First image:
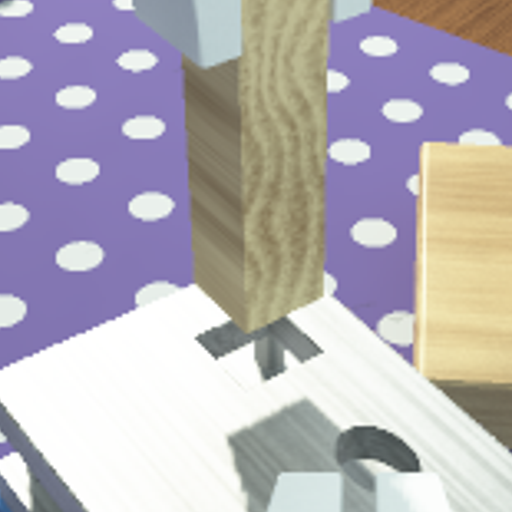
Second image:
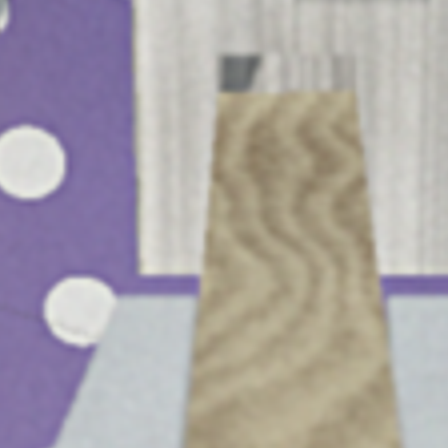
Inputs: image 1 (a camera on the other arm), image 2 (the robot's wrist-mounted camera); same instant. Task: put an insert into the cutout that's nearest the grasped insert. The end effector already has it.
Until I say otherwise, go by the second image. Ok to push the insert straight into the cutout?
Yes. It's lined up and straight, so guide it straight in.
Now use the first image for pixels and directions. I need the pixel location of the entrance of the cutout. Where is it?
(258, 344)
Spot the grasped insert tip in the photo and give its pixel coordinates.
(258, 290)
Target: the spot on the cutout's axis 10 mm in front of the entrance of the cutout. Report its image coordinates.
(257, 292)
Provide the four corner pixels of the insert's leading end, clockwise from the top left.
(194, 283), (270, 249), (323, 297), (246, 334)
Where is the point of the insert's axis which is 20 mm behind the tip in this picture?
(256, 177)
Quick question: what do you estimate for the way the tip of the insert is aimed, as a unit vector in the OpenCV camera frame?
[-0.03, 0.81, 0.59]
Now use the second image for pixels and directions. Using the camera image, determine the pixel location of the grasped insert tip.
(286, 157)
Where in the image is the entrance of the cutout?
(287, 119)
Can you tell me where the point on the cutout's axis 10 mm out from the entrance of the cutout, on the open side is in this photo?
(287, 156)
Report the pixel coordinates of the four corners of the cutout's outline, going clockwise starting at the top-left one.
(220, 55), (354, 55), (353, 181), (221, 181)
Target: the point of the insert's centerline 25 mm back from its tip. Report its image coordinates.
(288, 272)
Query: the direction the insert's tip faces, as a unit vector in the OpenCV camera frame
[-0.01, -0.26, 0.97]
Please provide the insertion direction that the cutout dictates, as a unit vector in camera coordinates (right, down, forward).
[0.00, -0.26, 0.97]
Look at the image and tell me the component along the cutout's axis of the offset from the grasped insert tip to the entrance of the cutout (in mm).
10
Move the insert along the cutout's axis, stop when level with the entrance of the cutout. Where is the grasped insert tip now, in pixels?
(287, 118)
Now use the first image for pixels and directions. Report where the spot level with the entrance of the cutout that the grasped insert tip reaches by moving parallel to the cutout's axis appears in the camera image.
(259, 344)
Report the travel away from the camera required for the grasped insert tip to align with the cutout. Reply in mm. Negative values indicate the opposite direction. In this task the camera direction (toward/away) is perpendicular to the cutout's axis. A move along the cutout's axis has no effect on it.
0
